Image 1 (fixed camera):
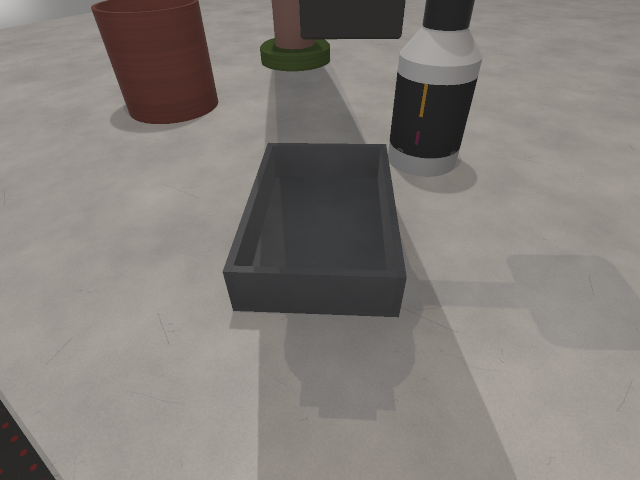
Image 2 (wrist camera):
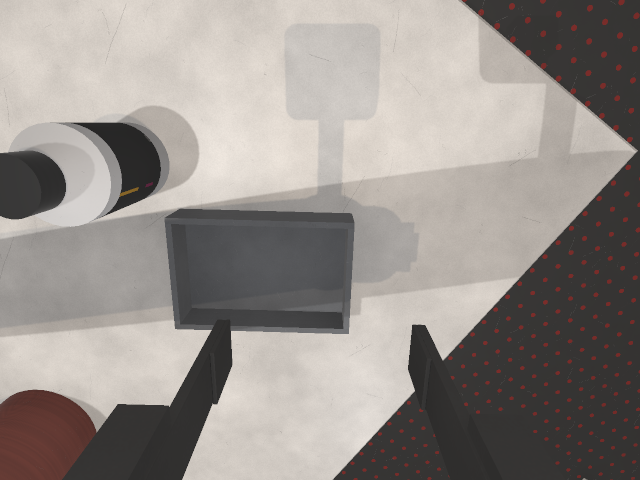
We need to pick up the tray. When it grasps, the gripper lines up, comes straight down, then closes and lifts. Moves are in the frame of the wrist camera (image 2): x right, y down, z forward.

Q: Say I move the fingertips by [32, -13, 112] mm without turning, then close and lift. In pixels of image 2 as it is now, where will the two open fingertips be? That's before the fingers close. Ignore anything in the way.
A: [312, 282] and [417, 285]

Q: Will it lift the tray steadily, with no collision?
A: Yes
